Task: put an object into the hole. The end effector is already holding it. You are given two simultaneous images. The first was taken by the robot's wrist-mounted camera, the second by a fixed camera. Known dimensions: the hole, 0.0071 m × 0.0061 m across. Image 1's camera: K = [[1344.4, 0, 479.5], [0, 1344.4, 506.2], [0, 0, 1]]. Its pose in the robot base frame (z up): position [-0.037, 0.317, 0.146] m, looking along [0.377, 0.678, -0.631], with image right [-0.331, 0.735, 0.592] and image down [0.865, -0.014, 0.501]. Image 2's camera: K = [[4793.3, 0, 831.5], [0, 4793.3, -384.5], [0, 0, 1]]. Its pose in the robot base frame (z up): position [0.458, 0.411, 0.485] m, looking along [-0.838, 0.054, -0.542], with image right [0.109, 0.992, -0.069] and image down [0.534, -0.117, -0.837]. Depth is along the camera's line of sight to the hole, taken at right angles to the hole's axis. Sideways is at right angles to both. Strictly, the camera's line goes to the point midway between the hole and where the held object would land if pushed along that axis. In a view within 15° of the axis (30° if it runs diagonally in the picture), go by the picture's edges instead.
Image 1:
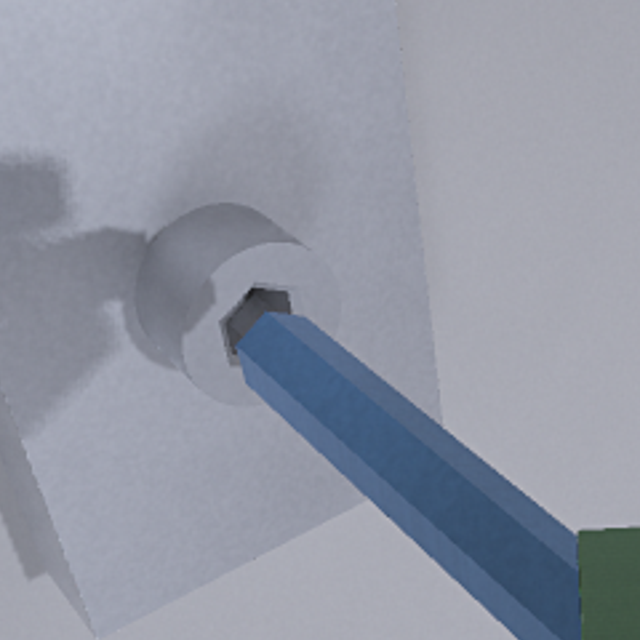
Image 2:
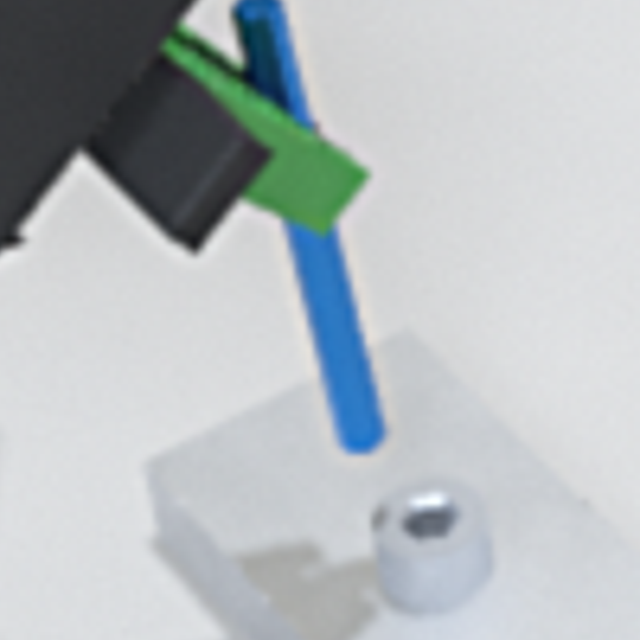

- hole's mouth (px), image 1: [264, 326]
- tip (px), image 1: [272, 347]
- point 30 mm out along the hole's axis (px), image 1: [477, 507]
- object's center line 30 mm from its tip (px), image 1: [504, 549]
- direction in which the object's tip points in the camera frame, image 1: [-0.56, -0.47, 0.68]
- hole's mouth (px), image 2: [429, 518]
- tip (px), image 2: [363, 441]
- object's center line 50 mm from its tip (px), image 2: [287, 132]
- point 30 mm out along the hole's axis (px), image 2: [402, 341]
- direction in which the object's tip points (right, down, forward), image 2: [0.13, 0.85, 0.52]
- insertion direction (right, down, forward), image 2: [0.07, 0.84, 0.54]
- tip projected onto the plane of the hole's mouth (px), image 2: [374, 508]
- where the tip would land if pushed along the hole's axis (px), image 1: [199, 284]
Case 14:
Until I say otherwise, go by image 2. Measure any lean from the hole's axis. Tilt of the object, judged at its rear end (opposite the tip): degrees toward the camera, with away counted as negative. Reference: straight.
-2.1°
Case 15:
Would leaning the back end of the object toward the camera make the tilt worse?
No
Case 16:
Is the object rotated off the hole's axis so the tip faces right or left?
right
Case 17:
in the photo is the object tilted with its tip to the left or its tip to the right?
right
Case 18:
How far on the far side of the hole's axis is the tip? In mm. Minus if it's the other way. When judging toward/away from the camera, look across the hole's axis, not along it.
3.6
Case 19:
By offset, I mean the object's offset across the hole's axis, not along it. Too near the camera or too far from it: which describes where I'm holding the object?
Too far from it.
